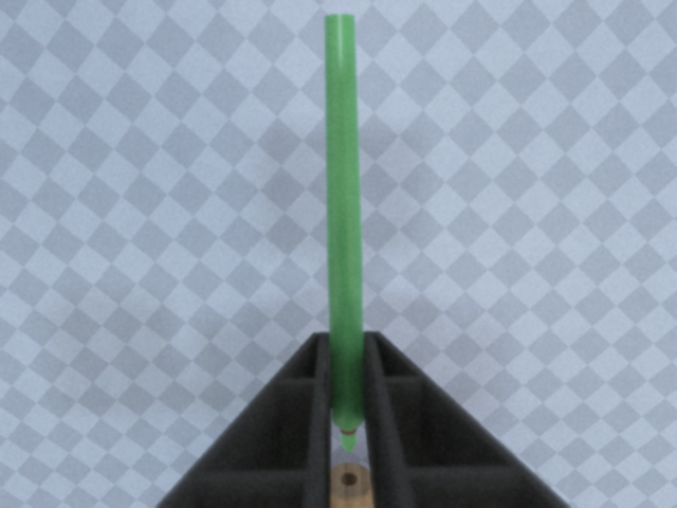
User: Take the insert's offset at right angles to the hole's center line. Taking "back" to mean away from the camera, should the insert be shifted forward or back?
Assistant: back
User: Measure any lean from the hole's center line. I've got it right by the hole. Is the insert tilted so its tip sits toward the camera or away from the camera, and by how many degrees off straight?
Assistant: Tip away from the camera, 2°
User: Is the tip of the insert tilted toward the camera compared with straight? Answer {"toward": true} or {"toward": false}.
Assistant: {"toward": false}
